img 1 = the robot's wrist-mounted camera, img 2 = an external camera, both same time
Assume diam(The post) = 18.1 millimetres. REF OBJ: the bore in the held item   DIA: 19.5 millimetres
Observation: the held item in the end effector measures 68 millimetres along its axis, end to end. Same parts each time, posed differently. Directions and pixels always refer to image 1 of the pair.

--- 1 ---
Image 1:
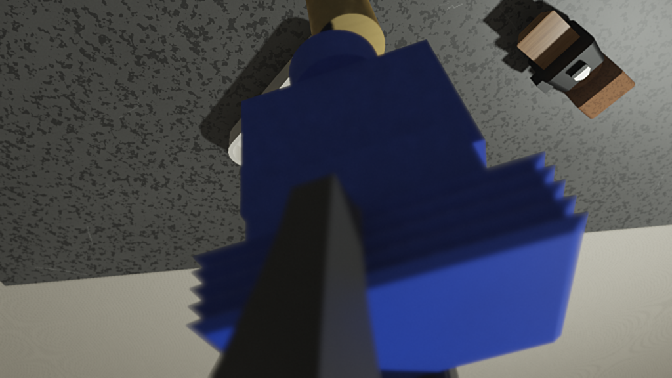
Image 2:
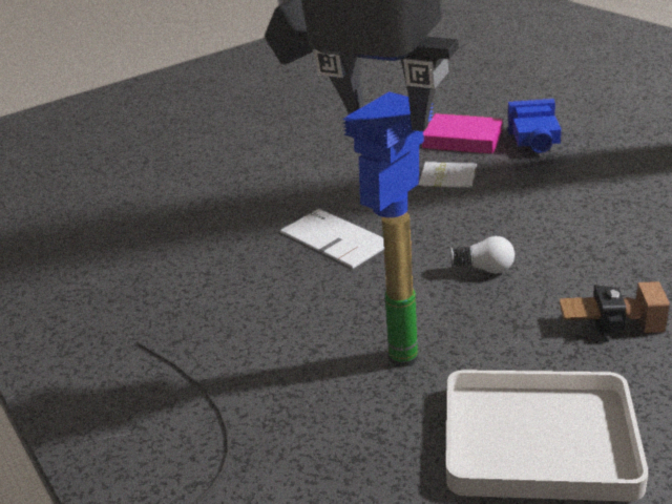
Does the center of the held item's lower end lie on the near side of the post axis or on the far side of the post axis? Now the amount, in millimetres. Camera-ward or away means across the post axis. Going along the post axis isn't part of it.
far side, 0.2 mm
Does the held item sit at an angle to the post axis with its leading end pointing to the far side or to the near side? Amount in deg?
near side, 1.7°
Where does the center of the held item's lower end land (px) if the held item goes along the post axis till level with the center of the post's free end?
[330, 55]
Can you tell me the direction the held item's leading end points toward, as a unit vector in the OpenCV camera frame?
[-0.14, -0.71, 0.69]

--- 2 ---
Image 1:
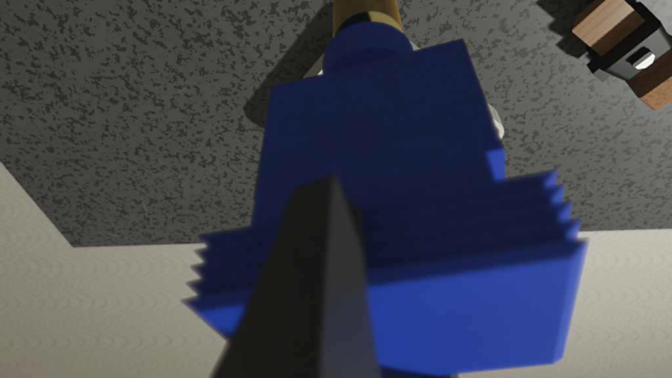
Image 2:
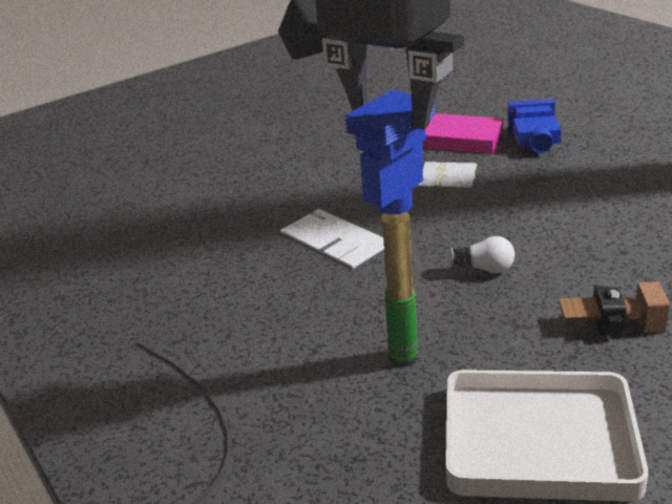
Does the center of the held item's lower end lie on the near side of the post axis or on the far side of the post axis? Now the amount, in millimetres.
0.0 mm
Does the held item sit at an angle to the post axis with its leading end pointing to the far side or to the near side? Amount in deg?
near side, 0.3°
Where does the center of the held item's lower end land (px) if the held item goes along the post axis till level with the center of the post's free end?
[366, 46]
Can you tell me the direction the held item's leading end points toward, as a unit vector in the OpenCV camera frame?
[0.00, -0.74, 0.67]

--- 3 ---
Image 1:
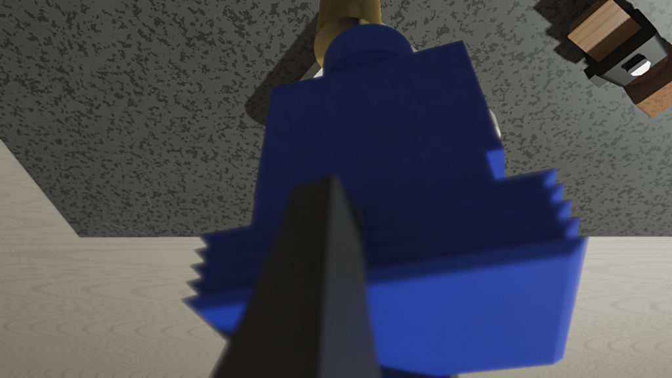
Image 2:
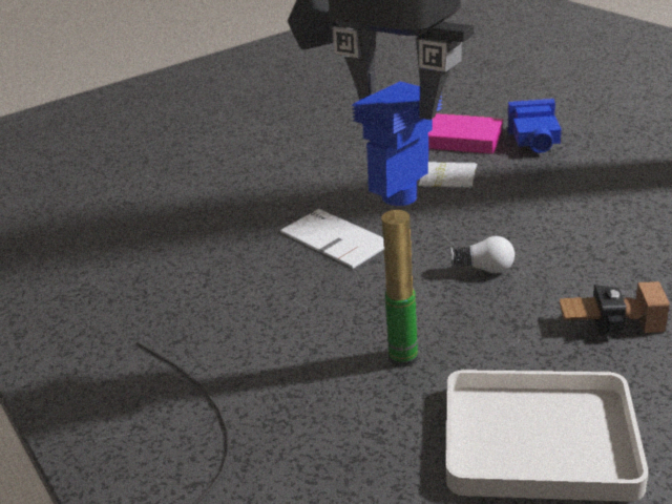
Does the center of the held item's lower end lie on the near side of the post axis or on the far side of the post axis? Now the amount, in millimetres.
near side, 2.2 mm
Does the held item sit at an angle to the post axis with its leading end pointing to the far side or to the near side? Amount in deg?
far side, 0.3°
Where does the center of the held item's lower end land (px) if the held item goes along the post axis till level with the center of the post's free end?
[368, 41]
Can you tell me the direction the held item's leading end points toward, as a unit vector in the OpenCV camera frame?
[0.00, -0.74, 0.68]

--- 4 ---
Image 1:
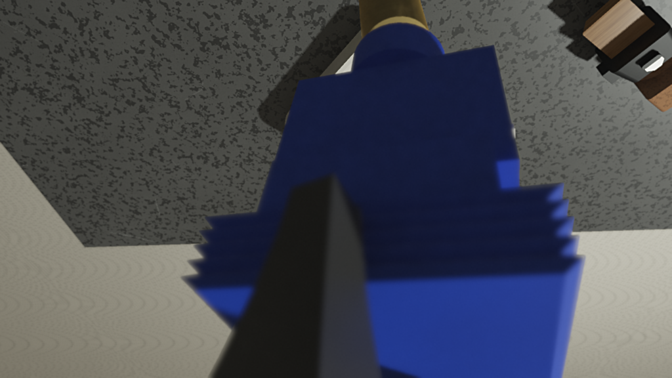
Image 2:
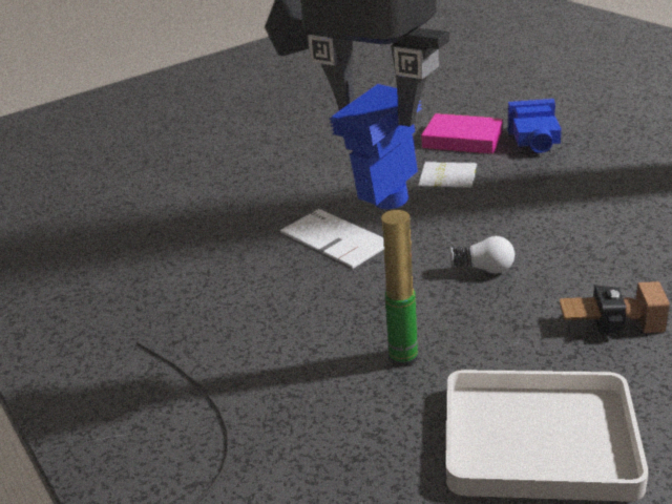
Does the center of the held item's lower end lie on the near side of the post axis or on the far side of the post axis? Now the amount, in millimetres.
near side, 3.0 mm
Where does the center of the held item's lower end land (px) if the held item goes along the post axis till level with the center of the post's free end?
[393, 39]
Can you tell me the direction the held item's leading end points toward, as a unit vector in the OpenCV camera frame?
[0.12, -0.74, 0.67]
